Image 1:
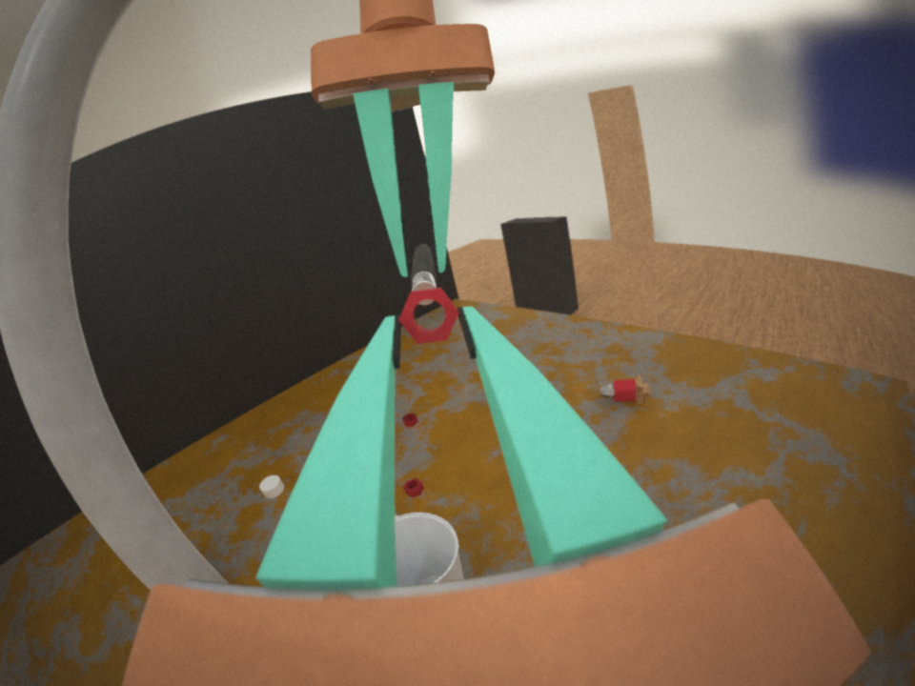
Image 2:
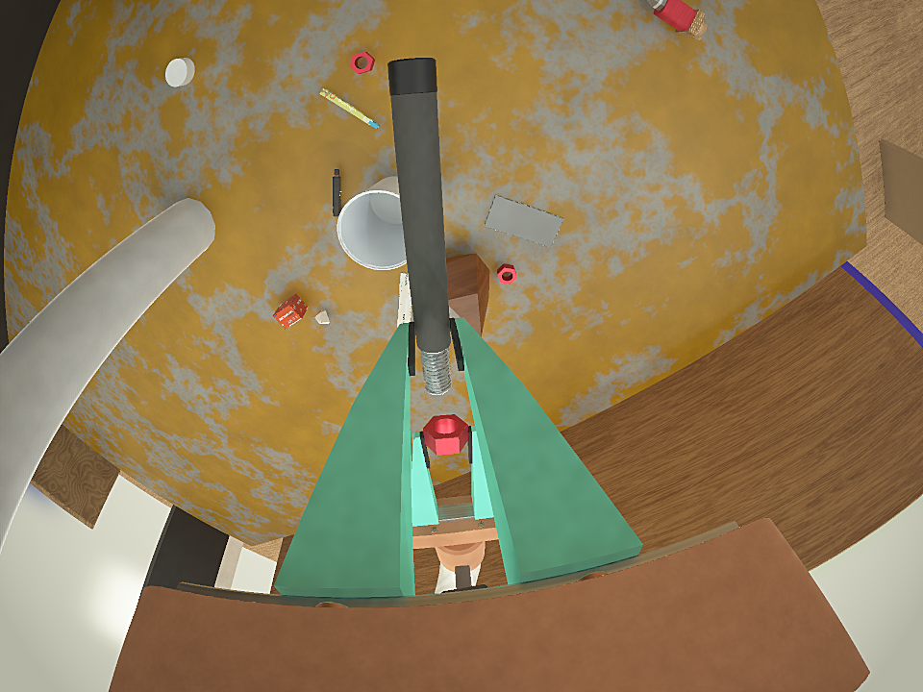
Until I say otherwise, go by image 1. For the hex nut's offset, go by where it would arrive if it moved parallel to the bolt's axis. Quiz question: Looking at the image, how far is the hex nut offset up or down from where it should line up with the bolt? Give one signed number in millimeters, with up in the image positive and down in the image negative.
-0.9 mm
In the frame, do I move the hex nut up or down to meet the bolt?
up
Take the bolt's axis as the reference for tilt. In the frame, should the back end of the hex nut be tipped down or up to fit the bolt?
down
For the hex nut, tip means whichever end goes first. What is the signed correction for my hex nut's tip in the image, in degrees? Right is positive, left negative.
-3°
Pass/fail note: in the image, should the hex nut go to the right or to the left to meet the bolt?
To the left
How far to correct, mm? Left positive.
1.6 mm
